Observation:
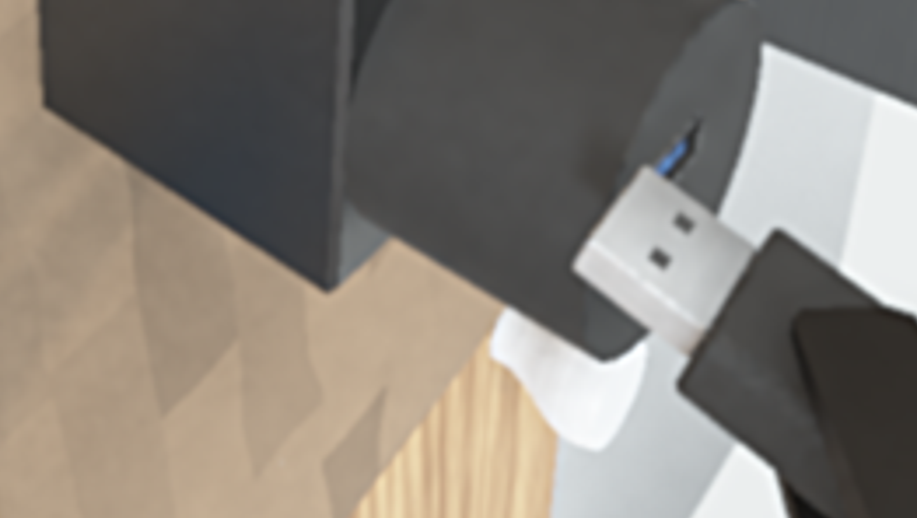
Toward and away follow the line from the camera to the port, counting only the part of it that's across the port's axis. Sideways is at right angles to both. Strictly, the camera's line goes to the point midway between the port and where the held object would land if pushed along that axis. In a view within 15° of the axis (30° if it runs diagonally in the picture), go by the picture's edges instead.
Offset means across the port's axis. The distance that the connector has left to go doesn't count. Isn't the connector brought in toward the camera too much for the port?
Yes
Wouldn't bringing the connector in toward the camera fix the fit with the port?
No
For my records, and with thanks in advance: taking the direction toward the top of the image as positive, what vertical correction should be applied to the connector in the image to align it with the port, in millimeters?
+7.2 mm
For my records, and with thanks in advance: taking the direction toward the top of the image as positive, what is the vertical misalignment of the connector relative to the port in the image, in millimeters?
-7.2 mm
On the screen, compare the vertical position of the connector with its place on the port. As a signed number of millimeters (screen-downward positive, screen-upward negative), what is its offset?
+7.2 mm
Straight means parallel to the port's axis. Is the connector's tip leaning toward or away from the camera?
It's leaning toward the camera.
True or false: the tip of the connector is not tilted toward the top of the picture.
False
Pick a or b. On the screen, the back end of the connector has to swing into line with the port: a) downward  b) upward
b
